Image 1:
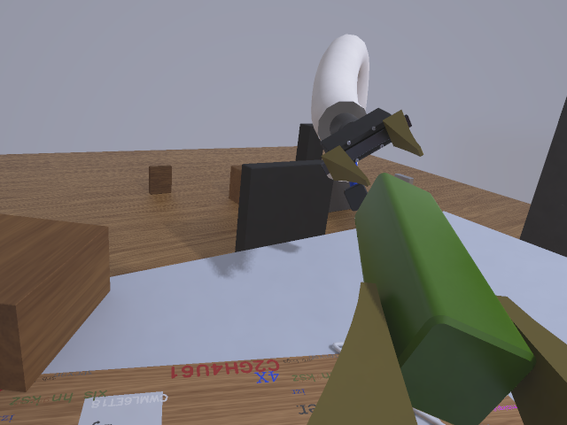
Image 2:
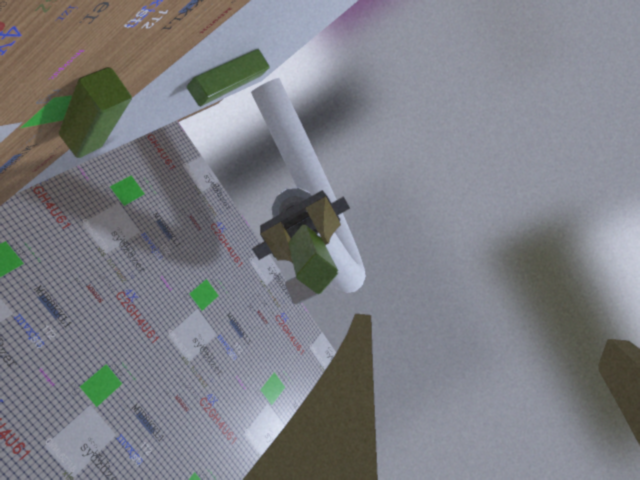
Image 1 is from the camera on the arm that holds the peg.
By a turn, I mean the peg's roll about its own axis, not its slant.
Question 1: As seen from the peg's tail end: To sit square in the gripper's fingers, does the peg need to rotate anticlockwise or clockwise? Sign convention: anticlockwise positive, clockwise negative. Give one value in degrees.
21
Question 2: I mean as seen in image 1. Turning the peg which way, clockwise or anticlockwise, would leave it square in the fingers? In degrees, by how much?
21 deg anticlockwise
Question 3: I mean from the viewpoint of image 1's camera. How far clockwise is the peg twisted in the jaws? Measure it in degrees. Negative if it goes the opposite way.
21
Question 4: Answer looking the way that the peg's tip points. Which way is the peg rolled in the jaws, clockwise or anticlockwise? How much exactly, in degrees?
21 deg clockwise
